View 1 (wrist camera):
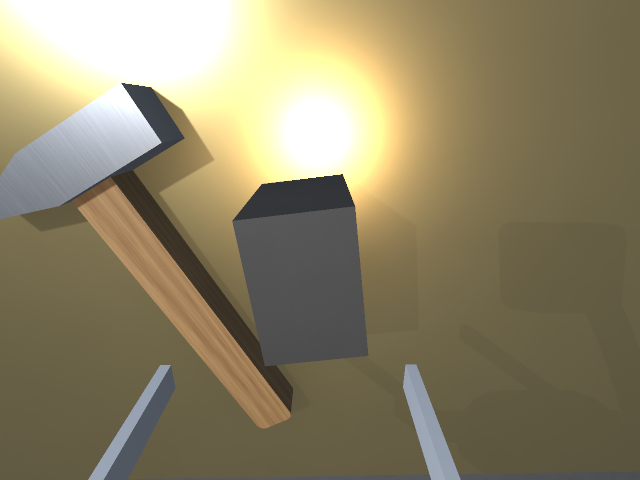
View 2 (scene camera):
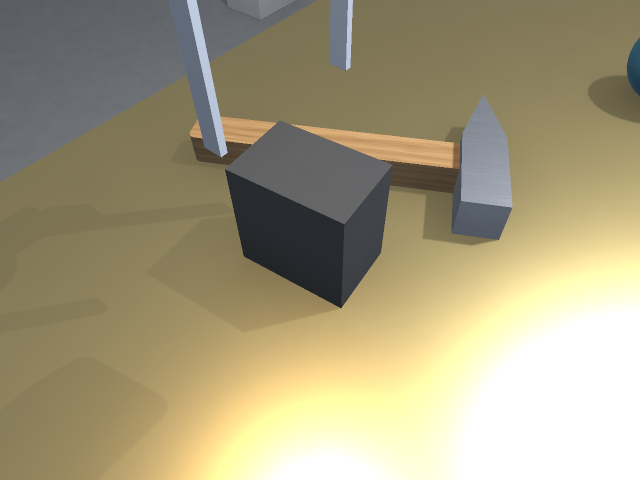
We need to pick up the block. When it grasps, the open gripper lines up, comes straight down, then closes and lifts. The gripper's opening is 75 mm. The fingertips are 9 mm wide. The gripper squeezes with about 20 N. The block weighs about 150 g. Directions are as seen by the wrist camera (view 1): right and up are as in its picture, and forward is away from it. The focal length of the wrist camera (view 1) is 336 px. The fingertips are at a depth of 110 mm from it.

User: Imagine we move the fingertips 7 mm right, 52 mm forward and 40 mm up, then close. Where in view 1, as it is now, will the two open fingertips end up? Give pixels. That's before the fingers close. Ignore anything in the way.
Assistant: [234, 248] and [390, 248]

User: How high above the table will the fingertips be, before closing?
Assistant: 22 mm

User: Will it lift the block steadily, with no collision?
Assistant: Yes

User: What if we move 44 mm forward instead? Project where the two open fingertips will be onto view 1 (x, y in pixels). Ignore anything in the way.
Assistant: [216, 335] and [379, 335]

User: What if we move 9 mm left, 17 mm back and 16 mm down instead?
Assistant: [113, 457] and [384, 457]

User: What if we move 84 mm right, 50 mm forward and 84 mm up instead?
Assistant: [396, 155] and [553, 155]

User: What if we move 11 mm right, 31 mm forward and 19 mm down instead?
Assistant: [233, 390] and [411, 390]

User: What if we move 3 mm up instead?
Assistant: [173, 365] and [402, 364]

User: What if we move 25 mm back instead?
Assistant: [131, 413] and [427, 413]

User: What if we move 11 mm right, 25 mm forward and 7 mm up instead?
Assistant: [227, 331] and [414, 331]

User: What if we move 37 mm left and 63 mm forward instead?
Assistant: [154, 325] and [300, 325]
